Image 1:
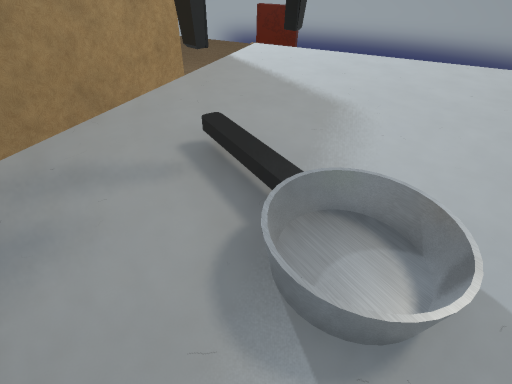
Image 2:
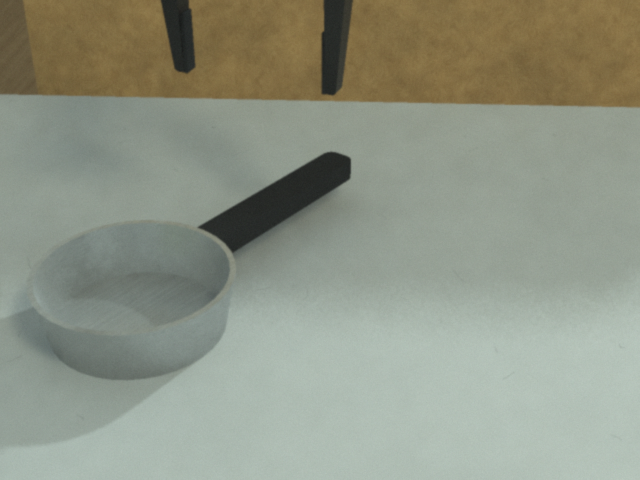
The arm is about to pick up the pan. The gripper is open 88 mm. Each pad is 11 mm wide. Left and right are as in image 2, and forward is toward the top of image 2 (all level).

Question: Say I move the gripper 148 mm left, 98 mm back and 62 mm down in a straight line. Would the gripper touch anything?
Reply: No
